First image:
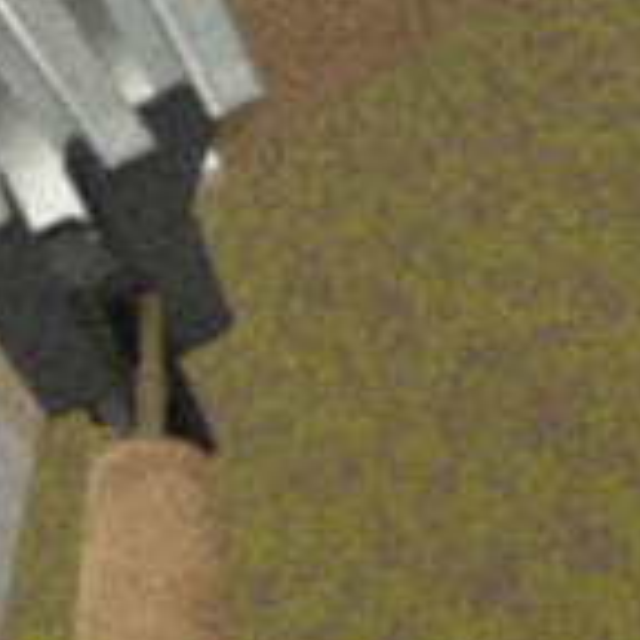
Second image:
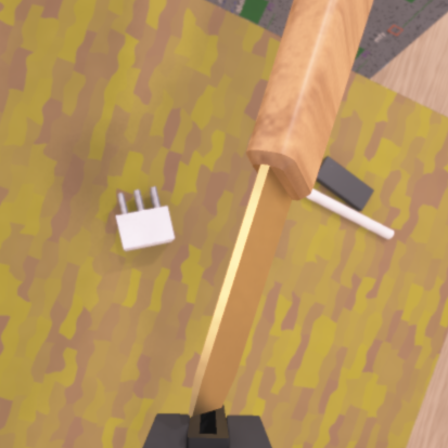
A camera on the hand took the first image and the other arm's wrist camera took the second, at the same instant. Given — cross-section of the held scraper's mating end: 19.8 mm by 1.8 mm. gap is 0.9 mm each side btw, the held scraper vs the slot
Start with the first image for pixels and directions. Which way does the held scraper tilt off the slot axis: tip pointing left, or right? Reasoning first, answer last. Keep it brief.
Tip at (148,358)
50 mm back along its center line: (147,538)
If it were straight, that would be at (285,471)
The difference has a component of 131.2 px left
At about 10.56 px/mm, that's 131.2 / 10.56 = 12.4 mm
Its tail end leans asin(12.4 / 50) = 14° that way, so its tip points right
So: right
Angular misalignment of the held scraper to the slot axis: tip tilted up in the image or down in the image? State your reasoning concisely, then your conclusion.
Tip at (148,358)
50 mm back along its center line: (147,538)
If it were straight, that would be at (285,471)
The difference has a component of 62.8 px down in the image
At about 10.49 px/mm, that's 62.8 / 10.49 = 6.0 mm
Its tail end leans asin(6.0 / 50) = 7° that way, so its tip points up in the image
So: up
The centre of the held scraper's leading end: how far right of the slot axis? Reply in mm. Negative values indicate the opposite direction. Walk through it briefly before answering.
Tip at (148,358), slot at (148,375)
Gap along the axis ≈ 2.5 mm
Pushed straight in, it lands at (143,354)
Its miss has a component of 5.1 px left
Scale that way ≈ 8.09 px/mm
Offset = 5.1 / 8.09 = 0.6 mm
So: -0.6
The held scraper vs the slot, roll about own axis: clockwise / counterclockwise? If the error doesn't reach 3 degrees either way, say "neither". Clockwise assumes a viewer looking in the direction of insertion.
clockwise
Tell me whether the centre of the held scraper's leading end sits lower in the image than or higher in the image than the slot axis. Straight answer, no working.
higher
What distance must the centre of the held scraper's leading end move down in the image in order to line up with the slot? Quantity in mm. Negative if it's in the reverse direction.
2.6
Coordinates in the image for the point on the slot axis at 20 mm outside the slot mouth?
(194,414)
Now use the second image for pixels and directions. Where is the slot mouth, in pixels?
(208,418)
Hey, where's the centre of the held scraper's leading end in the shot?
(206,411)
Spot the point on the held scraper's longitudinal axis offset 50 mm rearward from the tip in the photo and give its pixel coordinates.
(273,196)
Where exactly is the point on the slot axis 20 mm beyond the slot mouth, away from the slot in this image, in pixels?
(210,333)
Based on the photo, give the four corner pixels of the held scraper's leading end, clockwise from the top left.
(188,414), (218,406), (221,407), (192,416)
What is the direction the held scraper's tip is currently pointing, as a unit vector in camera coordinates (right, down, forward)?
[-0.30, 0.95, 0.06]
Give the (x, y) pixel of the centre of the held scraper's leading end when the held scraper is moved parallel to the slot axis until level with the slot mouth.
(205,421)
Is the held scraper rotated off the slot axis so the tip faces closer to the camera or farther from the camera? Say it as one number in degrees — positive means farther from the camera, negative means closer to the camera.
-1
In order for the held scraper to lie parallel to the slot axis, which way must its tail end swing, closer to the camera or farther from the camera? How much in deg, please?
closer, 1 degree
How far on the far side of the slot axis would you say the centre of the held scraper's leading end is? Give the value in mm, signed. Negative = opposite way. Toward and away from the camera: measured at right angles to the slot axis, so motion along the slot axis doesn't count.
-2.6
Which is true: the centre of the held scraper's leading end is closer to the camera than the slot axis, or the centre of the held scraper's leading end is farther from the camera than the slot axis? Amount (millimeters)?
closer, 2.6 mm
